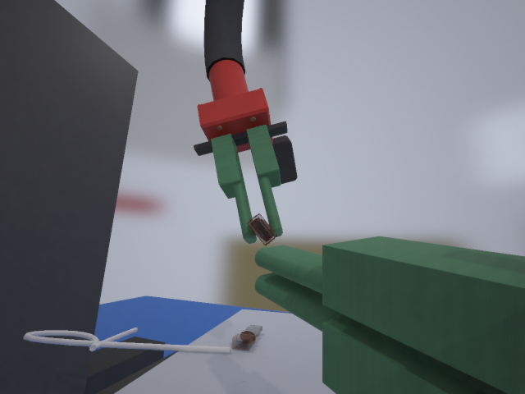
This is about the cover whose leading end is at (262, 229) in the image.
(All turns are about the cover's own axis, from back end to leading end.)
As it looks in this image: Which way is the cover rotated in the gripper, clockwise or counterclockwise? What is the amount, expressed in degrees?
counterclockwise, 26 deg

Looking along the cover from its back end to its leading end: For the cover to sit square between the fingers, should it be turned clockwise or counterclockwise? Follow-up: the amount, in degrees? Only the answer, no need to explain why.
counterclockwise, 26 deg
